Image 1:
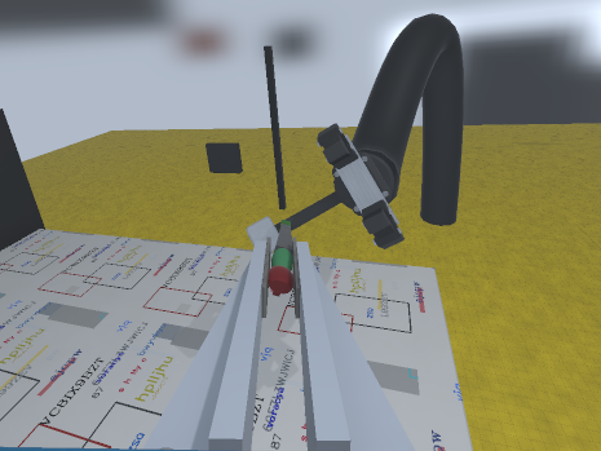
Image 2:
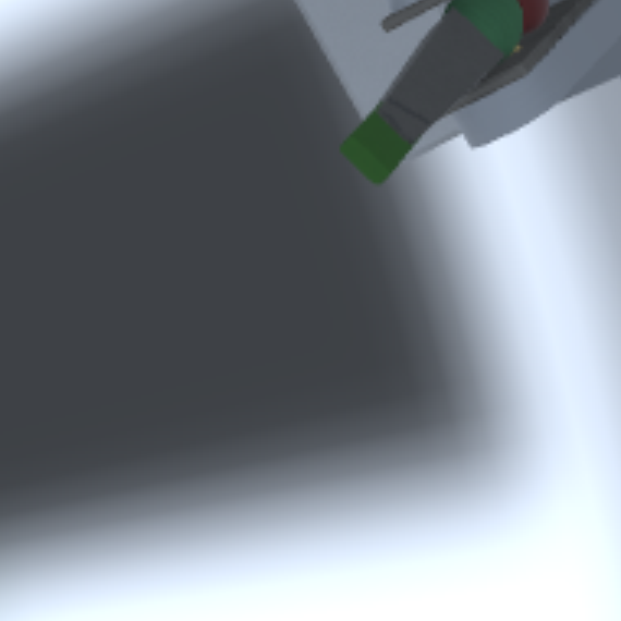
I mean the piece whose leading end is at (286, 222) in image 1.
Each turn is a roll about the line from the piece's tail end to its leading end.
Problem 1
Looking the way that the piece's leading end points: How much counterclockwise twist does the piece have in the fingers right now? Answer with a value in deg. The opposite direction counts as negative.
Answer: -17
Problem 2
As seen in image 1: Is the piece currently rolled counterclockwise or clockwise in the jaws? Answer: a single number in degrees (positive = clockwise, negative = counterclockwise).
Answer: 17
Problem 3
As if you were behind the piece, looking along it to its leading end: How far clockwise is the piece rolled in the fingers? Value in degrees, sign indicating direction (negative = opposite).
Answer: 17
